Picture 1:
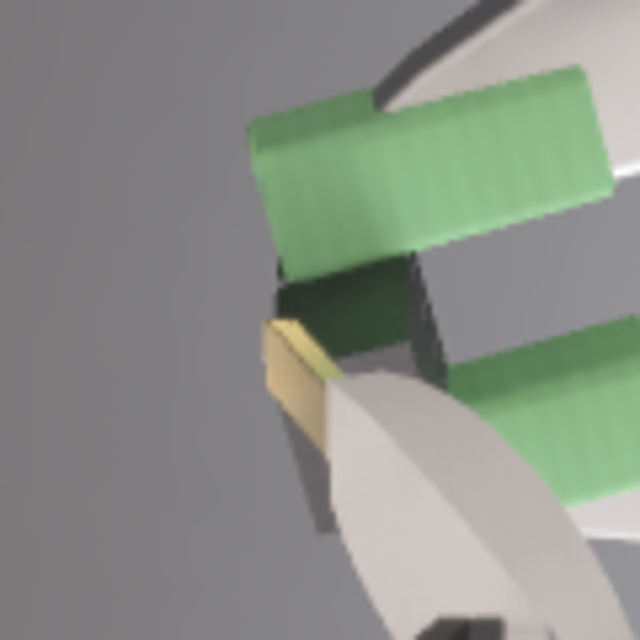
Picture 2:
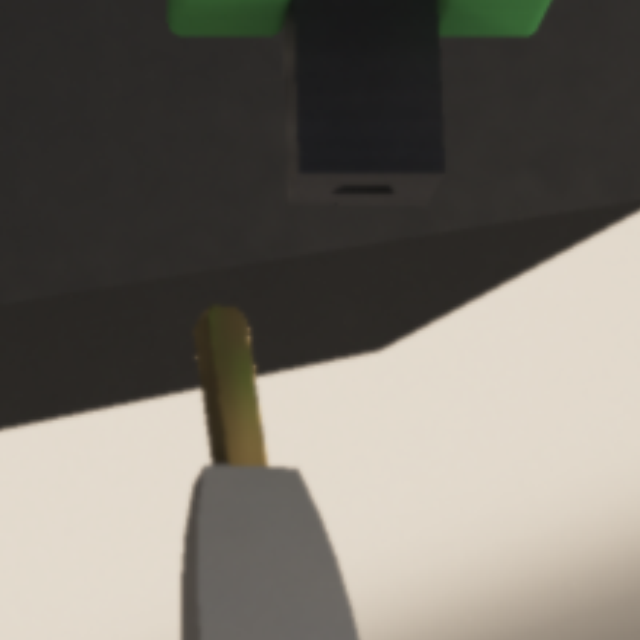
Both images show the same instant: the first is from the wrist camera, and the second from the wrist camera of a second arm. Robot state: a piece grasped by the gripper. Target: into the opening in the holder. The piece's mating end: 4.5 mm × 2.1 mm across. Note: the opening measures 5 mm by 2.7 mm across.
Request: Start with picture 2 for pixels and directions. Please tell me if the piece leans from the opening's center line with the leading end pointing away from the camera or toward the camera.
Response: Away
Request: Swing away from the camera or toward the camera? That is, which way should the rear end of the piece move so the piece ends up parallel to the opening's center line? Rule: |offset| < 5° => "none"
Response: Away
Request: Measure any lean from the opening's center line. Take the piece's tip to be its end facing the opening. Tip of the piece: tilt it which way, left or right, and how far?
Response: 7° to the right
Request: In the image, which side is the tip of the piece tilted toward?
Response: Left
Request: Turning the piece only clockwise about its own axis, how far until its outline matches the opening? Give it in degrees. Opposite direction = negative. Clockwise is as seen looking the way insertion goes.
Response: -13
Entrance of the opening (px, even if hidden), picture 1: (362, 440)
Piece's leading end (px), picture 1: (276, 343)
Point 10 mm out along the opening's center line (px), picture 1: (362, 506)
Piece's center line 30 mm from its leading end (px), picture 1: (455, 548)
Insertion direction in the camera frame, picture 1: [-0.02, -0.38, 0.93]
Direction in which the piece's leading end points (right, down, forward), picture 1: [-0.35, -0.36, 0.87]
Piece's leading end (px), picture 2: (221, 311)
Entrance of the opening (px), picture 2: (364, 189)
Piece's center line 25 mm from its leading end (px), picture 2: (263, 606)
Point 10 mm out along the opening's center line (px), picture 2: (368, 313)
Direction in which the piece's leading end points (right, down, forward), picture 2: [-0.08, -0.84, 0.54]
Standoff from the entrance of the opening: 9 mm
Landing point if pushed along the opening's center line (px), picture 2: (219, 197)
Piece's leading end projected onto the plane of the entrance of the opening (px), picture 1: (280, 286)
